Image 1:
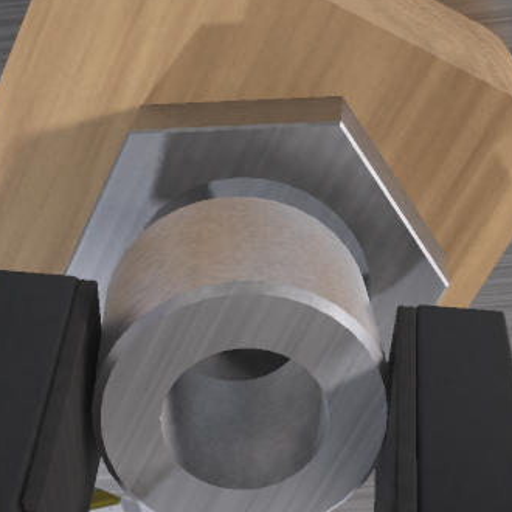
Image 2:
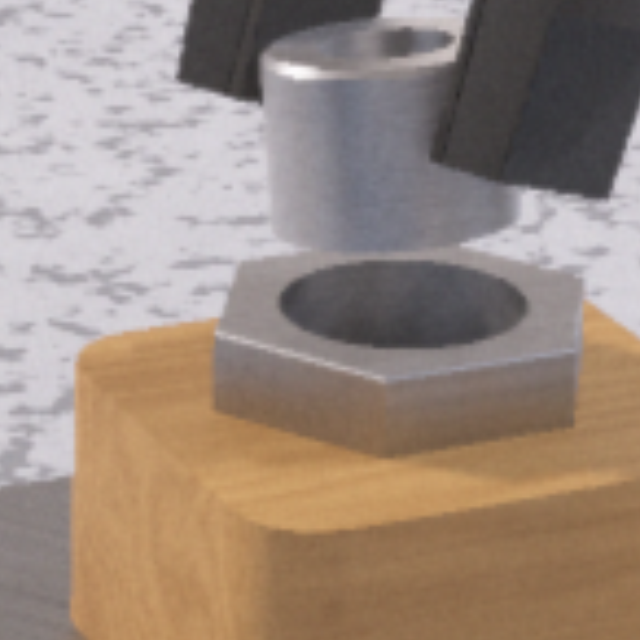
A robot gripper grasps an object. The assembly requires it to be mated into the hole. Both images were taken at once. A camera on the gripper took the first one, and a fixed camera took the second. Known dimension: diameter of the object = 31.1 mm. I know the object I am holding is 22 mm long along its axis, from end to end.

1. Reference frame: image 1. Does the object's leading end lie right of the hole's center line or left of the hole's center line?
left
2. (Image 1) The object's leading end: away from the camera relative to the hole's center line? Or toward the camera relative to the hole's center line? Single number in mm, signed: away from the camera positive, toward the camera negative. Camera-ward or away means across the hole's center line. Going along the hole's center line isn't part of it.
-2.3
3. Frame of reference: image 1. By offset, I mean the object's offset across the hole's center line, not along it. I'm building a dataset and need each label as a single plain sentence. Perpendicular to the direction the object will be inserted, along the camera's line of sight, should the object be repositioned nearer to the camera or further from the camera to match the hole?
It should be repositioned further from the camera.
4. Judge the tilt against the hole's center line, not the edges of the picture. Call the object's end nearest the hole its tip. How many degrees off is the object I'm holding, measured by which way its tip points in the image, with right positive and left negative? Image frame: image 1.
-7°
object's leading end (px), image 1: x=237, y=318
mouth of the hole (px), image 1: x=248, y=293
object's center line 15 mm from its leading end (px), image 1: x=242, y=385
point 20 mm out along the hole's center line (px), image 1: x=234, y=371
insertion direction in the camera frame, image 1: [0.04, -0.47, 0.88]
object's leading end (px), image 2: x=396, y=219
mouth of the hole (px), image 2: x=403, y=303
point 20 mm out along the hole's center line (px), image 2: x=408, y=149
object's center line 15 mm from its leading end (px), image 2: x=389, y=99
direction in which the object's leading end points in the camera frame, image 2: [0.05, 0.99, 0.14]
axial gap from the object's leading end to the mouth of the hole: 11.7 mm
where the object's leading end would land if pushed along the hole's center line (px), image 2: x=393, y=309
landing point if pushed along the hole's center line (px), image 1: x=245, y=276
